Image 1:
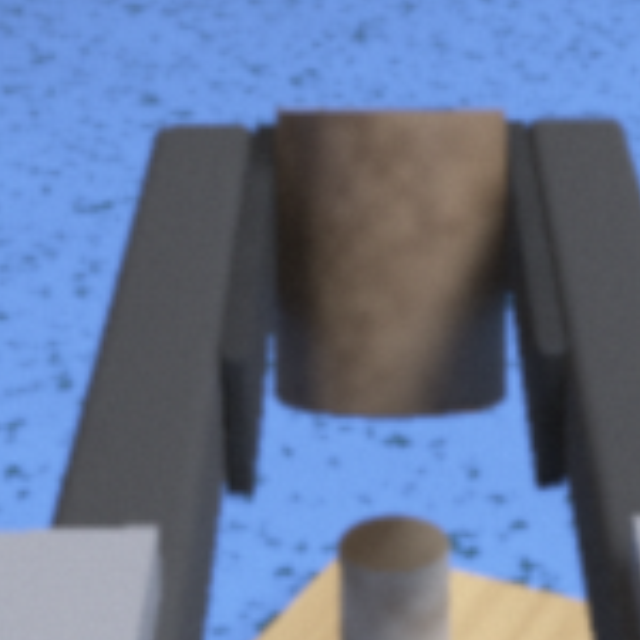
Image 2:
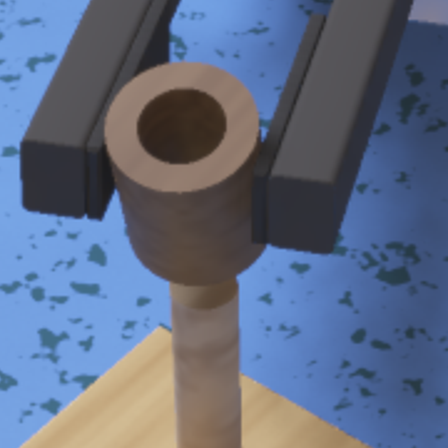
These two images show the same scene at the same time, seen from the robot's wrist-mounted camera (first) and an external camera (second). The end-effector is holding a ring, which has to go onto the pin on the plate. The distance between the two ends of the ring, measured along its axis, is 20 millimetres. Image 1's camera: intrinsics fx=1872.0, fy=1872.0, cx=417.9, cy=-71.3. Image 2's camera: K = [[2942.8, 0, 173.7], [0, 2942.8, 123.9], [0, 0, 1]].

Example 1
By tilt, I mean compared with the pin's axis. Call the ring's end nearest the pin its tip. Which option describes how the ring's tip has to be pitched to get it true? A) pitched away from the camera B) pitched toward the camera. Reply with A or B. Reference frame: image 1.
A
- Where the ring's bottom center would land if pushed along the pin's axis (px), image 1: (392, 536)
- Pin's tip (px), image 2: (204, 285)
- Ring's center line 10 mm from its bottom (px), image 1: (391, 252)
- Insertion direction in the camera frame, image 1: [0.01, 0.98, 0.20]
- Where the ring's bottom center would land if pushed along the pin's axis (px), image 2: (202, 290)
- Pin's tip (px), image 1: (393, 542)
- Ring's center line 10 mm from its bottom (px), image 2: (191, 175)
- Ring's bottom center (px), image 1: (391, 399)
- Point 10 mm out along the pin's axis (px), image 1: (391, 409)
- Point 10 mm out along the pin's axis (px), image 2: (201, 220)
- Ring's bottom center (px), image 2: (200, 223)
